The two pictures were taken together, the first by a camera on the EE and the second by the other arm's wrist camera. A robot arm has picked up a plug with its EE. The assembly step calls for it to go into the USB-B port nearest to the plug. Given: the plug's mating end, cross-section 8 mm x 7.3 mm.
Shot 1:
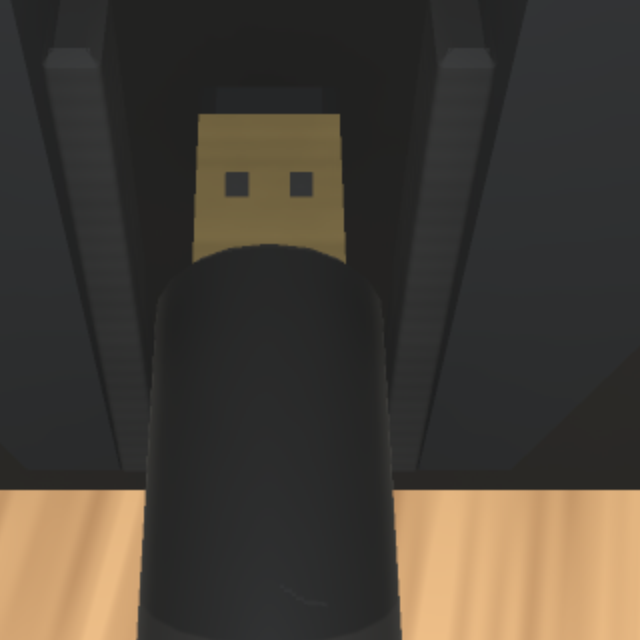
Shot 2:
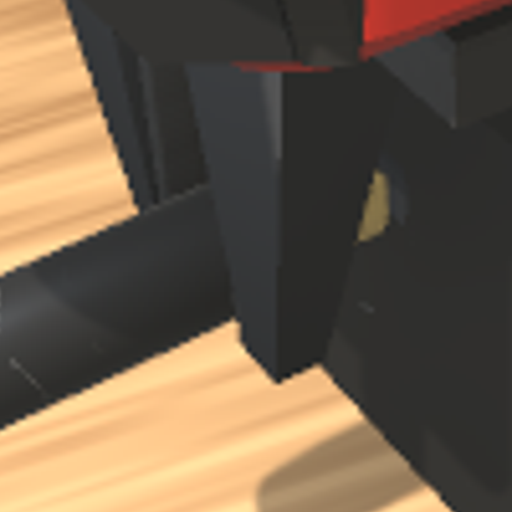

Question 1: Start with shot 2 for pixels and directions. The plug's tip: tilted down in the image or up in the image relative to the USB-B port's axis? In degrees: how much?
0°
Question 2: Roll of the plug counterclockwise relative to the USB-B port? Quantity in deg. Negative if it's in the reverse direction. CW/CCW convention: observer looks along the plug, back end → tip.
0
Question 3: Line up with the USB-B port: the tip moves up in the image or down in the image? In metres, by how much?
0.0001 m down
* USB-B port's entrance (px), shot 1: (269, 138)
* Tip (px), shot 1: (269, 159)
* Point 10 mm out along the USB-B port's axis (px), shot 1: (269, 264)
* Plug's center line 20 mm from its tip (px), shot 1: (269, 441)
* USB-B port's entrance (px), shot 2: (384, 178)
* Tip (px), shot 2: (367, 185)
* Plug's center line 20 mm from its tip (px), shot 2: (184, 268)
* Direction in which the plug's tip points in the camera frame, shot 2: [0.79, -0.38, 0.48]
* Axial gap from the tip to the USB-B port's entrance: 0.0019 m
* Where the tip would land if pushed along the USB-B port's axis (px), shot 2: (384, 178)
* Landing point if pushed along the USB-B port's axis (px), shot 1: (269, 137)
